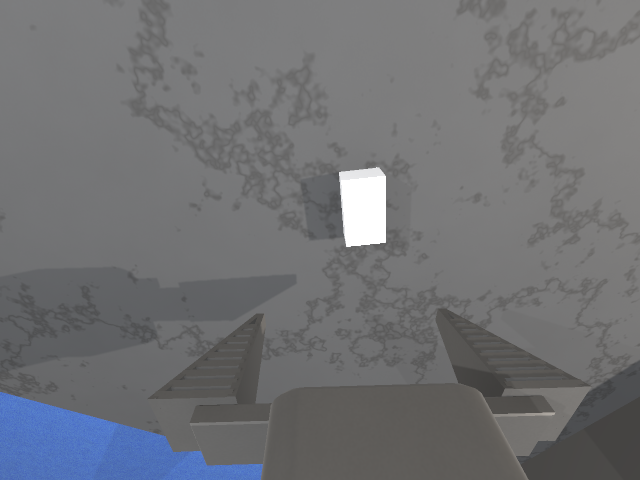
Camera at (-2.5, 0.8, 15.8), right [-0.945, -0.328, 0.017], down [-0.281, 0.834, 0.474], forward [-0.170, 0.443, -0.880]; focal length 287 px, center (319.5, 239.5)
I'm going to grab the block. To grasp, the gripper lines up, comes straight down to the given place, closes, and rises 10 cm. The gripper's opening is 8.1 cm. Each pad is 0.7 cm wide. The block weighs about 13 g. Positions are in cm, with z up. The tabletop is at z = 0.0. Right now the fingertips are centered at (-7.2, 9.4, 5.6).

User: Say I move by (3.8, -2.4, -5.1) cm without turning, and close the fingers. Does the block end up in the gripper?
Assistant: No.

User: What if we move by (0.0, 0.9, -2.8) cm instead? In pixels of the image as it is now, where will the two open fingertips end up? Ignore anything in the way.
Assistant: (268, 295) and (410, 291)

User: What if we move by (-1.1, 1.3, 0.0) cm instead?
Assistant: (280, 343) and (442, 338)

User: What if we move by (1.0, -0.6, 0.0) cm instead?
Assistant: (246, 304) and (424, 299)

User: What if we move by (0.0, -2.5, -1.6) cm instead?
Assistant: (282, 258) and (450, 254)

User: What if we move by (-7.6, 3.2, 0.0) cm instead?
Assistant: (383, 391) and (525, 387)

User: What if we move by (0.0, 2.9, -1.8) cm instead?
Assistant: (257, 333) and (399, 329)

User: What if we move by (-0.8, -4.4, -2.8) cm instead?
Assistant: (310, 219) and (473, 214)
